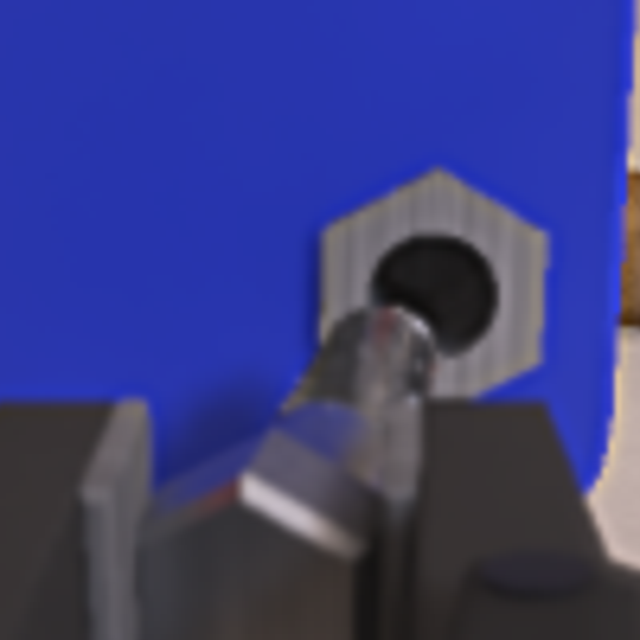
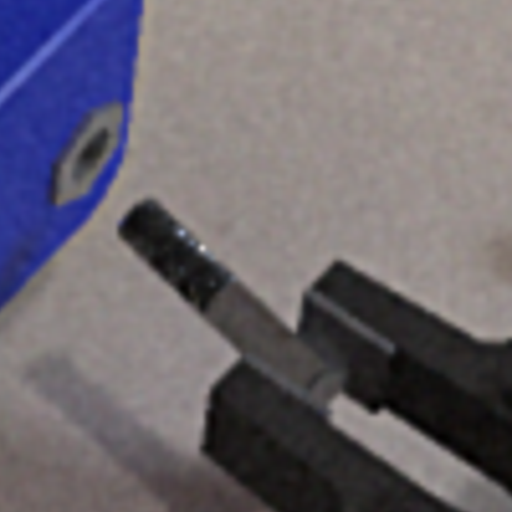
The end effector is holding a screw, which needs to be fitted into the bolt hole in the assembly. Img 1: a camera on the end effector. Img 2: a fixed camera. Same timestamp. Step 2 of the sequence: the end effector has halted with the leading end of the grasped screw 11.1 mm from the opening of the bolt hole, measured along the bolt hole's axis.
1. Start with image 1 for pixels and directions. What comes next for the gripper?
Swing the screw's rear end 10° right and 4° up in the image, pivoting on its leading end. Move the screw 3.6 mm right and 1.7 mm up in the image. Then push it straight in.
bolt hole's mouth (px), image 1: [433, 297]
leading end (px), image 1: [381, 360]
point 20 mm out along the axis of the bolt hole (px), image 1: [441, 369]
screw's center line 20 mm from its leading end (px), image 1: [321, 471]
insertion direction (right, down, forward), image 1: [-0.03, -0.33, 0.94]
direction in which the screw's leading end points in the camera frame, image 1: [0.15, -0.40, 0.90]
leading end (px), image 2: [135, 216]
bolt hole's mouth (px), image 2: [90, 155]
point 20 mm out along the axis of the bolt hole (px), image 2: [199, 223]
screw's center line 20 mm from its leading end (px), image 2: [228, 305]
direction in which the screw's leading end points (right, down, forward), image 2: [-0.65, -0.69, 0.32]
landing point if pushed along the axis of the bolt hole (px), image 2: [74, 178]
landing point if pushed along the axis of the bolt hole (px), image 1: [380, 321]
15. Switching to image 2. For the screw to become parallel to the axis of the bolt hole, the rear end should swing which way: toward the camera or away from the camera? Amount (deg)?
2° away
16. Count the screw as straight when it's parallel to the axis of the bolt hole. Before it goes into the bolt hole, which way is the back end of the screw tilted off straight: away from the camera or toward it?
The back end is tilted 2° toward the camera.
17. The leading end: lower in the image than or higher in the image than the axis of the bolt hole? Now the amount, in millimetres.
4.0 mm lower
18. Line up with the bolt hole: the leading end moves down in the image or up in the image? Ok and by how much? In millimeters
4.0 mm up
